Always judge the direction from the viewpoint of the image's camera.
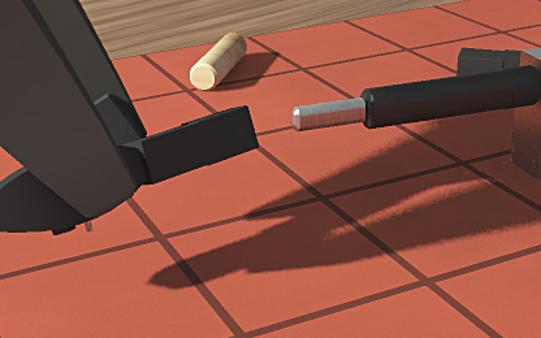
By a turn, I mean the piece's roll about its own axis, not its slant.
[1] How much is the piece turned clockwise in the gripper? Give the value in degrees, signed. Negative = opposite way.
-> -22.8
